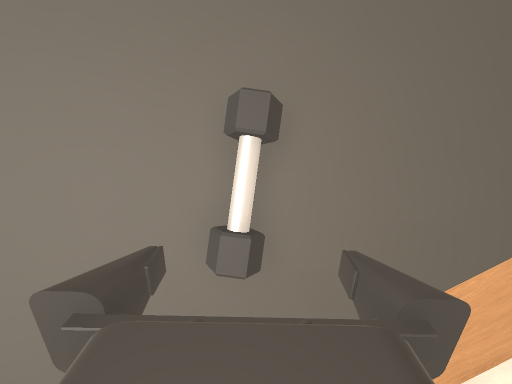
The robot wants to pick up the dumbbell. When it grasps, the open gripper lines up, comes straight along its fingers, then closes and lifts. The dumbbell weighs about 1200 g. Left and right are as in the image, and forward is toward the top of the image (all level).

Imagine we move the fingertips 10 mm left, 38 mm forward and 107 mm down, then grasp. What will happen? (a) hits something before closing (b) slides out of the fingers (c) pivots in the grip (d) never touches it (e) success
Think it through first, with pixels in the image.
Open fingertips: [196, 188] and [290, 190]
Their height above the table: 47 mm
Way in: clear.
Between the pads: nothing. They close 7 mm short of it.
Answer: d

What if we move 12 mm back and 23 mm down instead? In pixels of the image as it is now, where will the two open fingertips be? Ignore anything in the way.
[179, 267] and [326, 271]

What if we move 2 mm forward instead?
[164, 255] and [339, 259]

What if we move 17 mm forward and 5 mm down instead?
[168, 225] and [336, 229]

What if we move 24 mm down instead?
[179, 247] and [325, 250]

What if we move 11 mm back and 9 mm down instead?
[170, 273] and [334, 276]

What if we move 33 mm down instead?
[183, 244] and [321, 247]

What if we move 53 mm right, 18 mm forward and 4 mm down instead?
[264, 223] and [433, 227]

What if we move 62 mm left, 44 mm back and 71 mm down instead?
[123, 285] and [234, 288]
